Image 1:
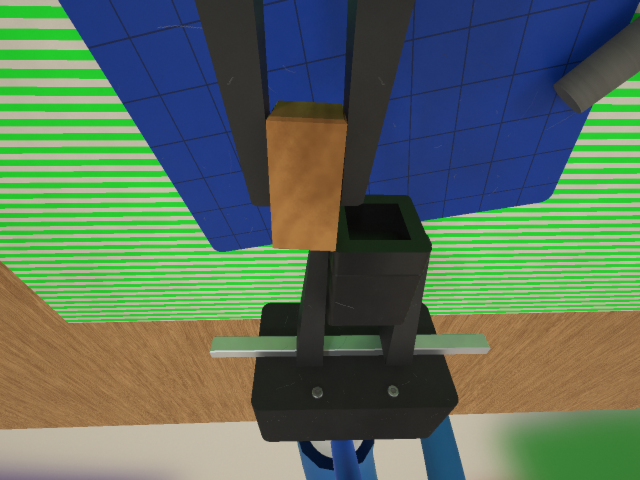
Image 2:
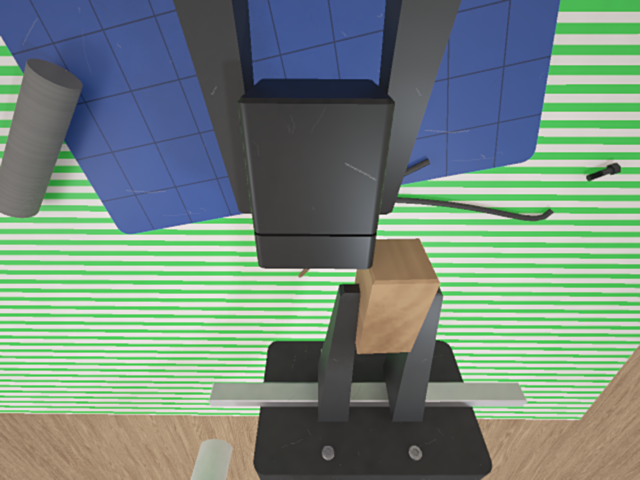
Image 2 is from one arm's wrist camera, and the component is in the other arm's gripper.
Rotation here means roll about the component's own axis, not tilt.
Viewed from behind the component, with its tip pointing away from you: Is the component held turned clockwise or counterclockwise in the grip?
Clockwise
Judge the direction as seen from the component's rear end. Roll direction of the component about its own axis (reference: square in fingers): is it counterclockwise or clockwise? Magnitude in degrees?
3.3 degrees clockwise
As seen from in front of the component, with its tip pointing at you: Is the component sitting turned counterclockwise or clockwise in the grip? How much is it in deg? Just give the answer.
3.3 degrees counterclockwise
